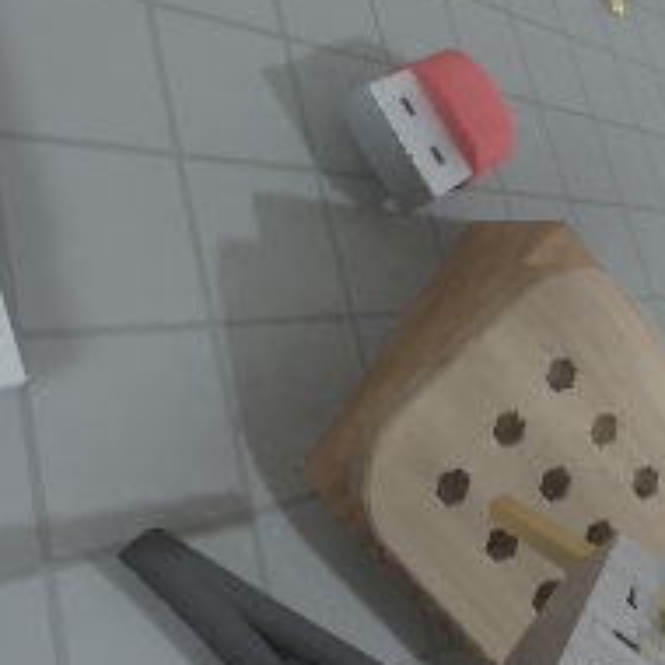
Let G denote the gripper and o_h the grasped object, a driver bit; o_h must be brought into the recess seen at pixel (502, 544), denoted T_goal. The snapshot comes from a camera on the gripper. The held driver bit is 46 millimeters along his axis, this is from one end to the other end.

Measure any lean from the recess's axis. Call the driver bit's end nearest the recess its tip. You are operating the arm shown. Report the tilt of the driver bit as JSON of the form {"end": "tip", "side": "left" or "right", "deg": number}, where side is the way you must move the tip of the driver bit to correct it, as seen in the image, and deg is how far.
{"end": "tip", "side": "left", "deg": 5}
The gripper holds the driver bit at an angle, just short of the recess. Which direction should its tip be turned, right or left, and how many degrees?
Left, 5 degrees
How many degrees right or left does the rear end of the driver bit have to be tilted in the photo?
5° right.
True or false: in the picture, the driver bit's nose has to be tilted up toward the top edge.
True
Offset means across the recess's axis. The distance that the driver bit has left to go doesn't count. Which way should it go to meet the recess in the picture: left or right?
Right
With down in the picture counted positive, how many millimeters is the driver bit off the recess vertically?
-6.8 mm
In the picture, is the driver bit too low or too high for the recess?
It's too high in the picture.
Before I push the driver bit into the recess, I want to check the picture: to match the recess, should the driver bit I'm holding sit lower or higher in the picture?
lower
